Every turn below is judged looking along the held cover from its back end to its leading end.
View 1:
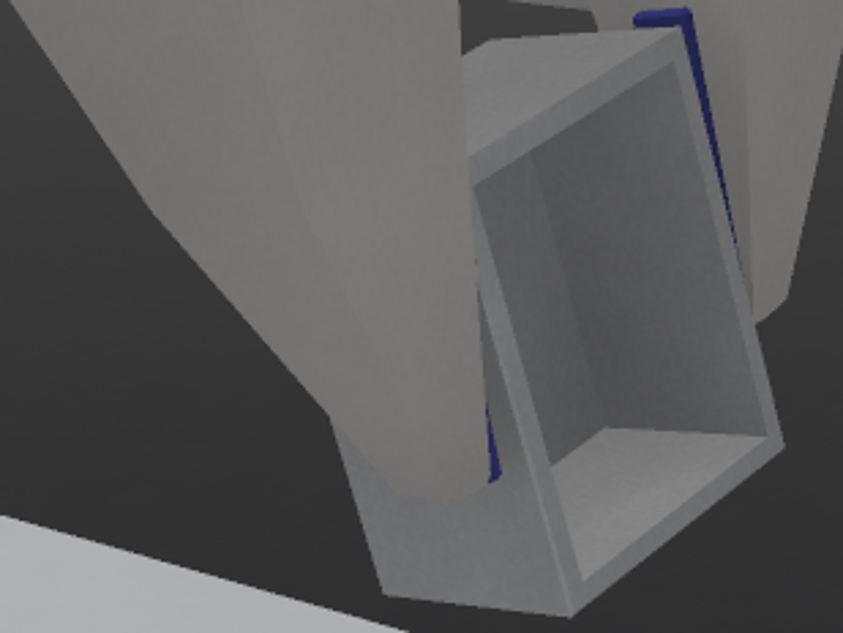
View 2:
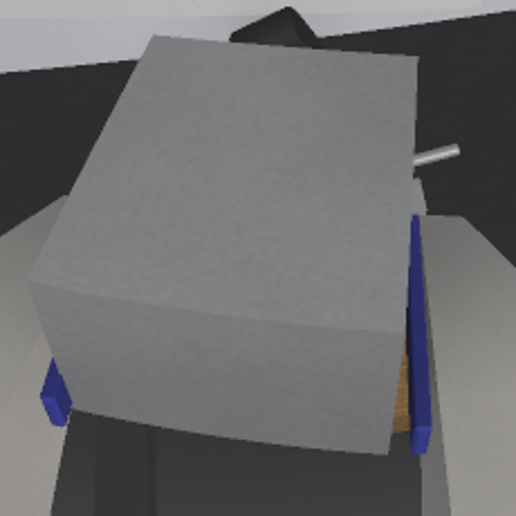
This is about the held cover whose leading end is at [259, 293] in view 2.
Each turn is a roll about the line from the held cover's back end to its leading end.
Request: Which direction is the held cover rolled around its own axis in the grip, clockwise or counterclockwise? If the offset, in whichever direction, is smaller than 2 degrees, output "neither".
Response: clockwise
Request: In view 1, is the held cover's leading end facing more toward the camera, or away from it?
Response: toward
